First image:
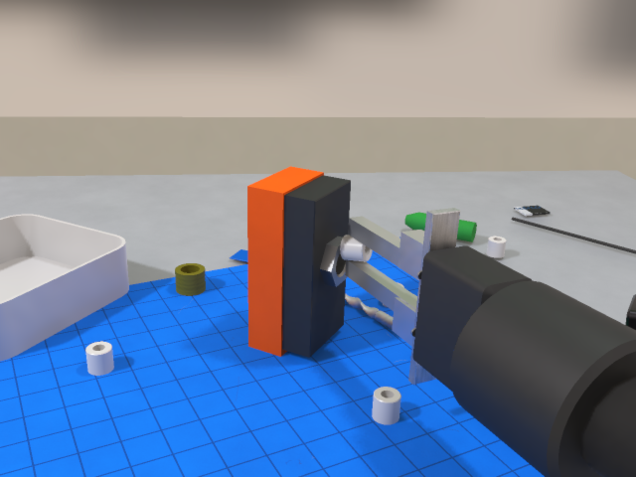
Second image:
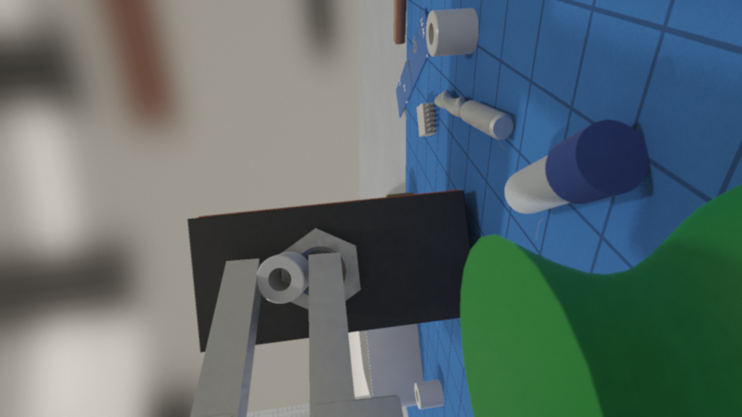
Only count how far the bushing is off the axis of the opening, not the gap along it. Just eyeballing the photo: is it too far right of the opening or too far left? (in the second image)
It's too far left.
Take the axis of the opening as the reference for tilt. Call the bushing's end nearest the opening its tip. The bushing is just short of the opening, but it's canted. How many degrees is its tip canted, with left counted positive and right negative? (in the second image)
-8°
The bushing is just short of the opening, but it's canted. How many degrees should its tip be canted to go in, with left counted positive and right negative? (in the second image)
+8°
